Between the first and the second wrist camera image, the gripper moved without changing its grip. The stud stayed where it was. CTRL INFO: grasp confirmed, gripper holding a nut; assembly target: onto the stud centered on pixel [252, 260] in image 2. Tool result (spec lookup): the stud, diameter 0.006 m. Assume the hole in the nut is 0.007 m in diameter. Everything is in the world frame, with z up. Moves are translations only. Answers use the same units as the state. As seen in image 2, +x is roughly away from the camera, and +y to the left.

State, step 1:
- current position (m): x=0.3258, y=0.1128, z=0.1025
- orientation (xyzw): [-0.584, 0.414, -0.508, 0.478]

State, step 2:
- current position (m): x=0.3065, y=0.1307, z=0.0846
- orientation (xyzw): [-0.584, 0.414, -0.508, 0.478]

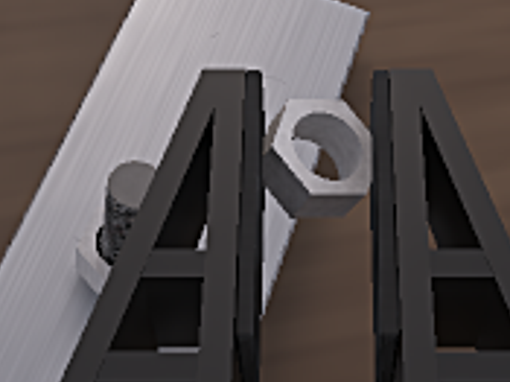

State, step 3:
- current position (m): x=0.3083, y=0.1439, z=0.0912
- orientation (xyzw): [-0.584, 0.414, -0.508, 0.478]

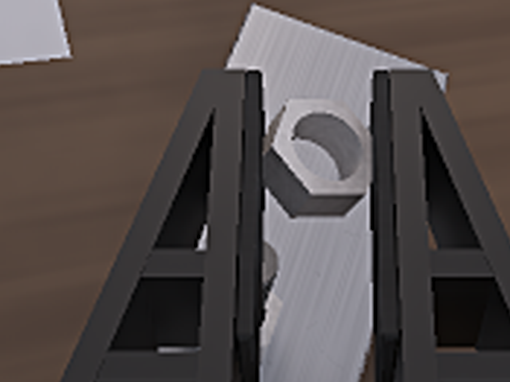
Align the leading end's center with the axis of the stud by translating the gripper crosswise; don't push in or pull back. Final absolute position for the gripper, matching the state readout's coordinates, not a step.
x=0.3075, y=0.1461, z=0.0912

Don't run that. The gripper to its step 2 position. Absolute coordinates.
x=0.3065, y=0.1307, z=0.0846

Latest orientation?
[-0.584, 0.414, -0.508, 0.478]

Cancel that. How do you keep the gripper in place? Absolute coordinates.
x=0.3083, y=0.1439, z=0.0912
